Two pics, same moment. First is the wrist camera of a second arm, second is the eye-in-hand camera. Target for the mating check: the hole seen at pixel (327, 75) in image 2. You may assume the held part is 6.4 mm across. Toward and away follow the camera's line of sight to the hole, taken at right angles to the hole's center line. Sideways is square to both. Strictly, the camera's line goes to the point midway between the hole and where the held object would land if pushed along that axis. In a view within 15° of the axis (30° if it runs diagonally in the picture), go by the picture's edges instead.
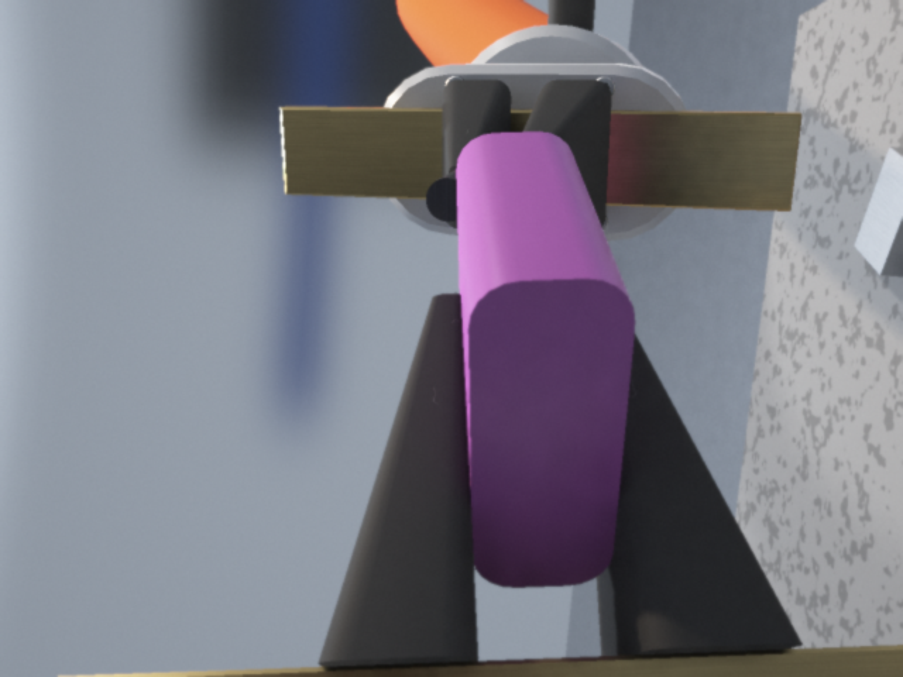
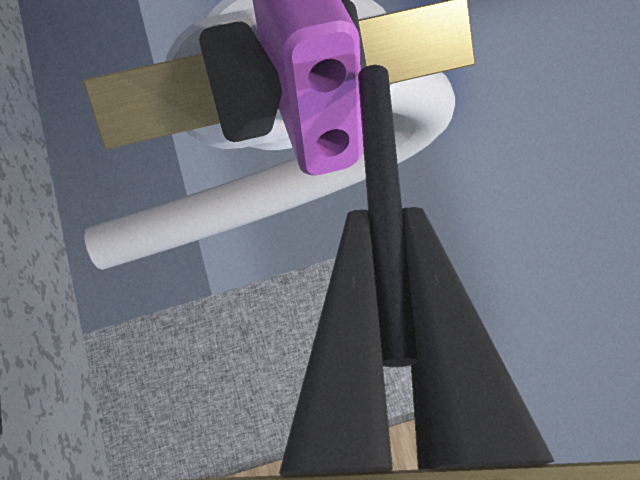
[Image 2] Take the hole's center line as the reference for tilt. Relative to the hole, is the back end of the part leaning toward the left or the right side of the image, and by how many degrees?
Toward the left side, 18 degrees
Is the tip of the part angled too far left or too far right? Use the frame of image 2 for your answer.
Too far right
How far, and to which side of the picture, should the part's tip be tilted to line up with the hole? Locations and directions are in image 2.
18° to the left
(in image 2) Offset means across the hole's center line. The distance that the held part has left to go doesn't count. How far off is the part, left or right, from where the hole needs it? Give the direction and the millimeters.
9 mm right
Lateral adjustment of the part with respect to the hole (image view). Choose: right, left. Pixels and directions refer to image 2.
Left
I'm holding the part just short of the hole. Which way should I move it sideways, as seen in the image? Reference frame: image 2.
Left.
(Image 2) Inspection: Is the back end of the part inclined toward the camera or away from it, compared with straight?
The back end is inclined 9° away from the camera.
